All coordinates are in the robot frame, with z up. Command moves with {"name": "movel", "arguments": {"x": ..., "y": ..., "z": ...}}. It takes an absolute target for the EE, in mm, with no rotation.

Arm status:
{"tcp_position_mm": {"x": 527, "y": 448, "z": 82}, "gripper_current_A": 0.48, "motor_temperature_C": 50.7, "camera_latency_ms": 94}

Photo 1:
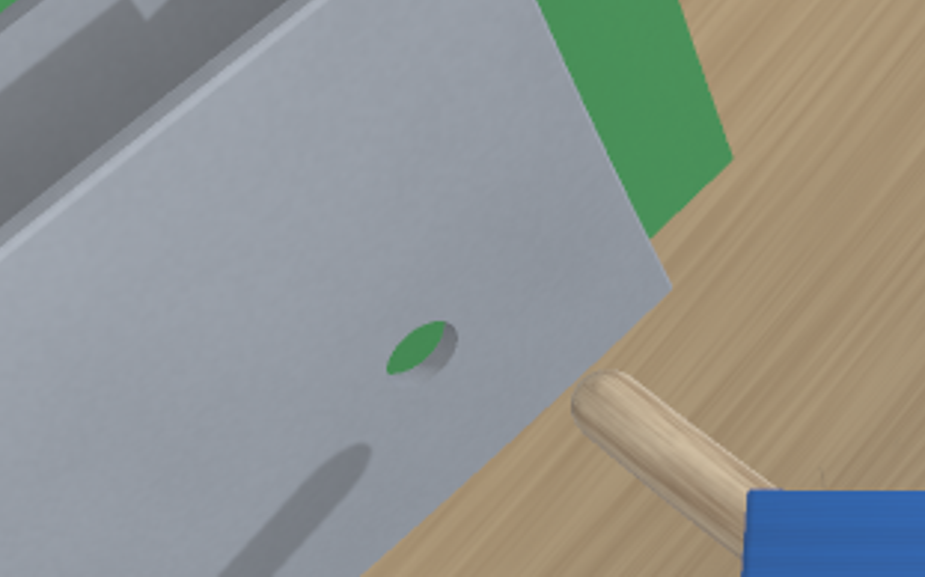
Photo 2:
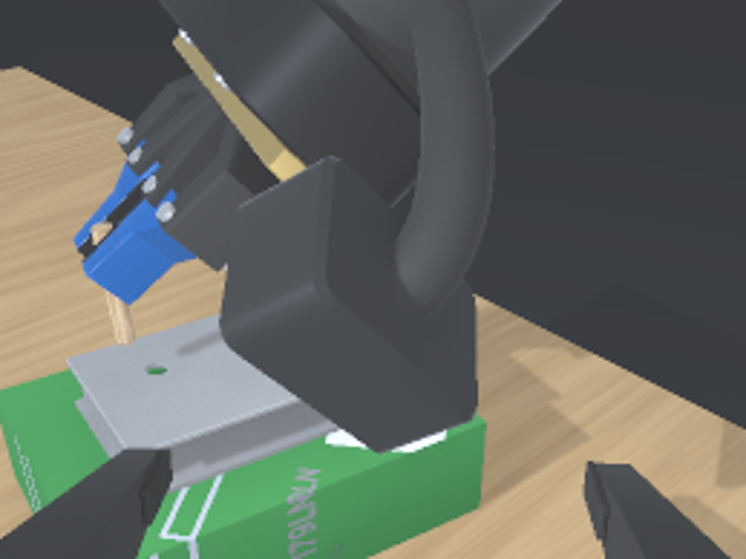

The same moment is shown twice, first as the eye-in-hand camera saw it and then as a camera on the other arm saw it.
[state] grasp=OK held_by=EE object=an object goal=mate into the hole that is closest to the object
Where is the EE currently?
{"x": 527, "y": 448, "z": 82}

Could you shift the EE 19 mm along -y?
{"name": "movel", "arguments": {"x": 527, "y": 429, "z": 82}}
